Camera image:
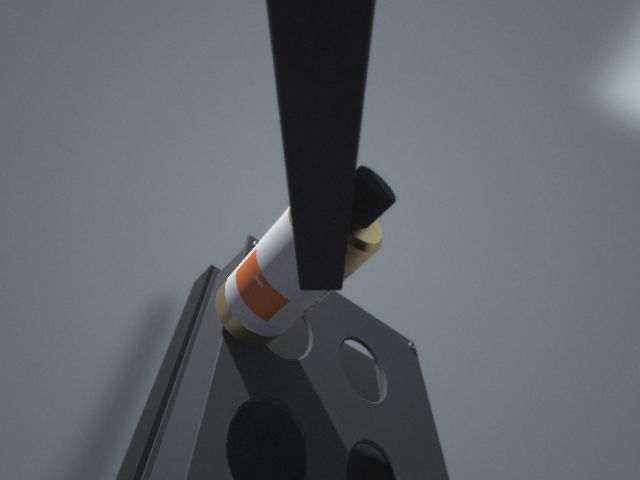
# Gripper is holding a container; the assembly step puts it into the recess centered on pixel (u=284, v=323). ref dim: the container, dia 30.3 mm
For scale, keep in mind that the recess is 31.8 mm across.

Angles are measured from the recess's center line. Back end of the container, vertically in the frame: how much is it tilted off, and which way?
3°, up
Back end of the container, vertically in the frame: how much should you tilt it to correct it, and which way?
3°, down
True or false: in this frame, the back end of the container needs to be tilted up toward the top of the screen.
False
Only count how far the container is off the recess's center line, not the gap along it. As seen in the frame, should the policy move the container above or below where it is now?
Below
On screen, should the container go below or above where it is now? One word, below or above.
below
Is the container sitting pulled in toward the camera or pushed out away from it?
Pulled in toward the camera, 15.0 mm.
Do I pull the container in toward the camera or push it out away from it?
Push it out away from the camera, 15.0 mm.
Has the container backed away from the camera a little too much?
No
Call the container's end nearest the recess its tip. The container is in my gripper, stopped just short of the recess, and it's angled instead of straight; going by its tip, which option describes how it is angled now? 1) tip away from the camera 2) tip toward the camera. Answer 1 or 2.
1
